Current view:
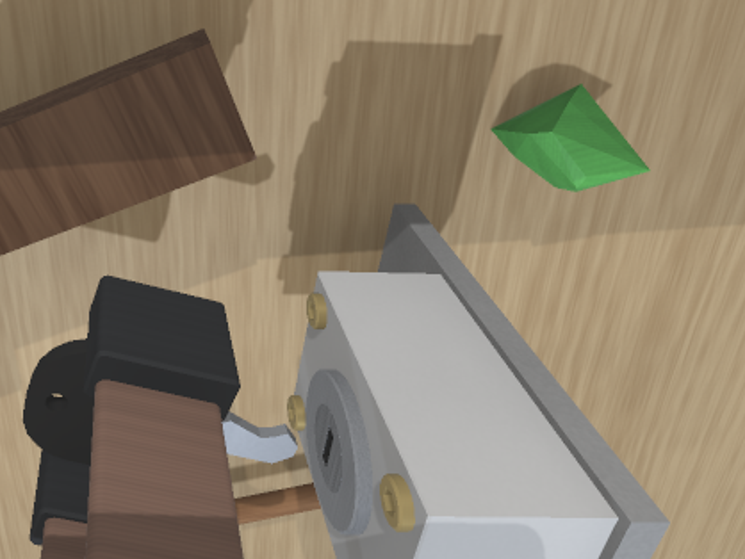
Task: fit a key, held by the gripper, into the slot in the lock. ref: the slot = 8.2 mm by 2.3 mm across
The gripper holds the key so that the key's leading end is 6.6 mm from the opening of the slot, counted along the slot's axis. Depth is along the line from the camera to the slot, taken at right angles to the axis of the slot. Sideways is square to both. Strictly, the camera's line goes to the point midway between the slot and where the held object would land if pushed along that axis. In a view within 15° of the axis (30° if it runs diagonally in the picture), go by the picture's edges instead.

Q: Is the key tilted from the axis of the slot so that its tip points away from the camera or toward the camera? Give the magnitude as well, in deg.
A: away, 10 degrees
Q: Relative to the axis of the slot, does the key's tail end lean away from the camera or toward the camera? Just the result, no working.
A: toward
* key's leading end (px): (294, 446)
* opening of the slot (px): (328, 447)
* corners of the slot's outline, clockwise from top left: (329, 425), (333, 437), (326, 468), (322, 456)
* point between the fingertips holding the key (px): (128, 380)
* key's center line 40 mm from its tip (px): (79, 400)
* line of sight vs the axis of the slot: 72 degrees
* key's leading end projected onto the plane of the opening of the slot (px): (330, 447)
